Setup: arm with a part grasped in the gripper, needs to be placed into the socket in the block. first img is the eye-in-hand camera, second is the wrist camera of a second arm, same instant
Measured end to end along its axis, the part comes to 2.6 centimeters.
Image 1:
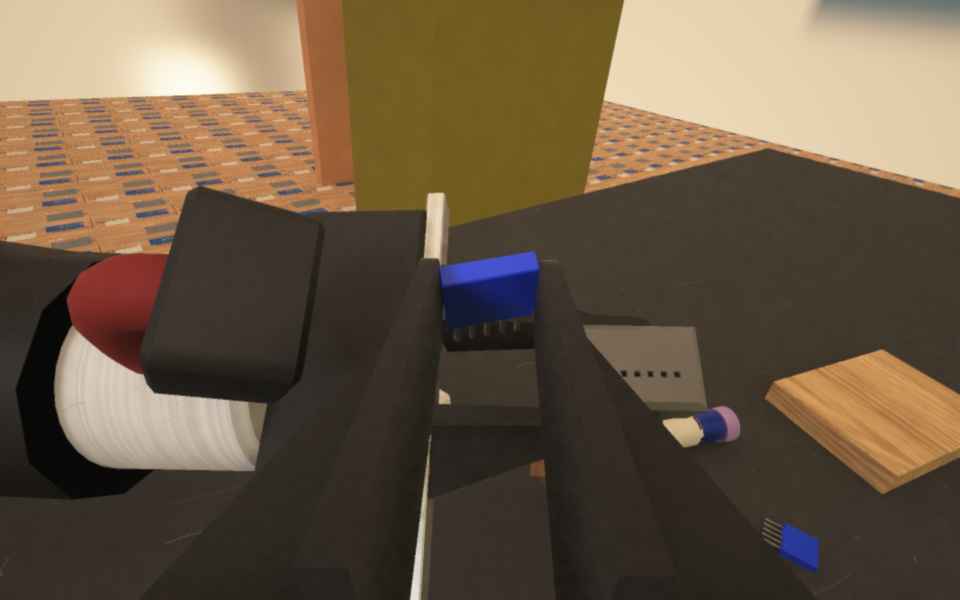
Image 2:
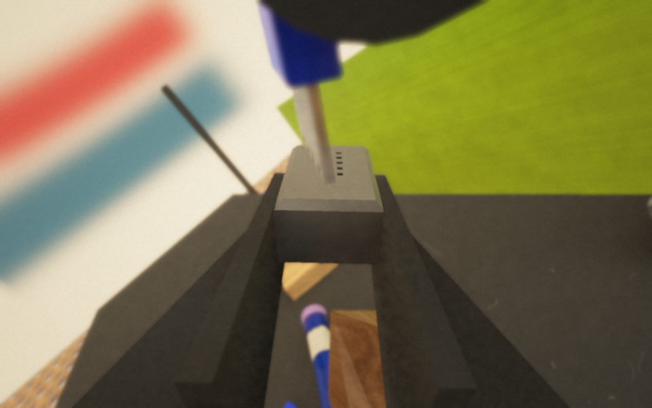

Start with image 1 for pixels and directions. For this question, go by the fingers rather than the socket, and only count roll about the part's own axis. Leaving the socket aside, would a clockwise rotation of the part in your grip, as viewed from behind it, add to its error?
No

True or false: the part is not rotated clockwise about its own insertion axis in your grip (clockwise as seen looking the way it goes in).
True

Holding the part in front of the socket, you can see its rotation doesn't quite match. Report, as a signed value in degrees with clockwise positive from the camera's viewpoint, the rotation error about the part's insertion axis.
-13 degrees

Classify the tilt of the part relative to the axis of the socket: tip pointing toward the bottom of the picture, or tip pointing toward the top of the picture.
down

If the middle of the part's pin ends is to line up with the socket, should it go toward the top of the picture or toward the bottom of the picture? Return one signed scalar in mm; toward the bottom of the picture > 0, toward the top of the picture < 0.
5.0

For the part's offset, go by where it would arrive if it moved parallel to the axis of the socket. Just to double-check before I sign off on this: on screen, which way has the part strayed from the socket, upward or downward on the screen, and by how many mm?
Upward, 5.0 mm

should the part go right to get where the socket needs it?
yes

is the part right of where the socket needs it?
no

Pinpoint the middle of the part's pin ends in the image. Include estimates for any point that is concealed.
[487, 334]

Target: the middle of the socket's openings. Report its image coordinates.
[650, 374]

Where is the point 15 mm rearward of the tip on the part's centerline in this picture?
[488, 299]

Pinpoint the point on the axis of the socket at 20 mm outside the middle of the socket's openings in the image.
[679, 354]

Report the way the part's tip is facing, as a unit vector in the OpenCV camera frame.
[-0.01, 0.53, 0.85]

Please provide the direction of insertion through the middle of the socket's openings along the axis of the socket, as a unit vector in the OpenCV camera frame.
[0.00, 0.37, 0.93]

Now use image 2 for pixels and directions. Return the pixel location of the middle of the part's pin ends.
[316, 157]

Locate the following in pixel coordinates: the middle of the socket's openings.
[339, 162]

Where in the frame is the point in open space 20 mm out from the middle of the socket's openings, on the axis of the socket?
[342, 81]

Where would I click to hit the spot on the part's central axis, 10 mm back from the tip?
[297, 64]

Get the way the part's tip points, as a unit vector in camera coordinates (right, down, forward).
[0.17, 0.85, 0.50]

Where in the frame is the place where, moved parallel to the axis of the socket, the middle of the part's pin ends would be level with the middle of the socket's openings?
[316, 279]

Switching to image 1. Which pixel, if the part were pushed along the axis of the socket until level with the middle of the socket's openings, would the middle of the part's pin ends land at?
[486, 355]
